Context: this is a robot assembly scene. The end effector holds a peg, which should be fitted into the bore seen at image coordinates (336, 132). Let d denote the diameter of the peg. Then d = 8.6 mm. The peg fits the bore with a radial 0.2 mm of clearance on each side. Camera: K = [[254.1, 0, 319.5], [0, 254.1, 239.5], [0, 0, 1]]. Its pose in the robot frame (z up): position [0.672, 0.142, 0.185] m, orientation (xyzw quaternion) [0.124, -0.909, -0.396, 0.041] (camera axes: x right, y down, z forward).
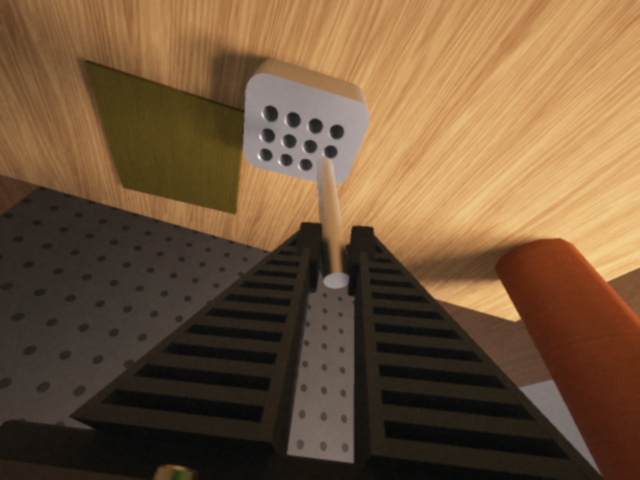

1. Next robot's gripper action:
Tilt the peg's back end 4.0 degrees left, pivoting on its tip. Move the peg 0.71 cm right. Then guide it straight in.

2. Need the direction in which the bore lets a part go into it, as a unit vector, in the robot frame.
[0.00, 0.00, -1.00]

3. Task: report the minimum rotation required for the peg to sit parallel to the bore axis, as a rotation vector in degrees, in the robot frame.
[-1, 4, 0]

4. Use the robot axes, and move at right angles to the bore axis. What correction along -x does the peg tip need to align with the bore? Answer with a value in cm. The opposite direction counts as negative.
0.68

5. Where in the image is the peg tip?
(324, 164)

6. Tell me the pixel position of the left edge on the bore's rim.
(329, 132)

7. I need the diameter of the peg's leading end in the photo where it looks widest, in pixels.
17 px

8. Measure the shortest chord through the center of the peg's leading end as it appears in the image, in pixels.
15 px

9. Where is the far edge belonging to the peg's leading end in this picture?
(324, 172)

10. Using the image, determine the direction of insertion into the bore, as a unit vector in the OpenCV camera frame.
[0.02, -0.73, 0.68]

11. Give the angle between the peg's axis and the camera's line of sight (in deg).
30.4 degrees

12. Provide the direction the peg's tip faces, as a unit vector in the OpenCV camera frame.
[-0.05, -0.73, 0.69]

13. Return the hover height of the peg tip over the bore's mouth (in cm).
3.73 cm

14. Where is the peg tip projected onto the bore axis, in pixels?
(338, 165)

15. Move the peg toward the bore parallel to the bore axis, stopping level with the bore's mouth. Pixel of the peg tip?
(324, 132)
